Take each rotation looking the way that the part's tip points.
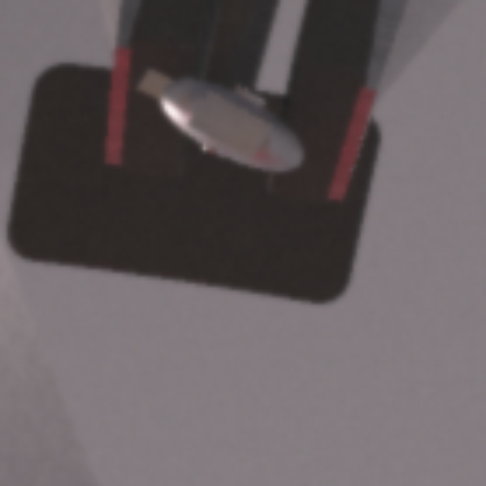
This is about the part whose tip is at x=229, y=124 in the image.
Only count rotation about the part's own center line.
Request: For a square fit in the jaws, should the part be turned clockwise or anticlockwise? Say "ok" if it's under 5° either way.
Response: Clockwise

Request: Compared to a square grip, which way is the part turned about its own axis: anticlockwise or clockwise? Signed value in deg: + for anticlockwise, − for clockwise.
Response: 20
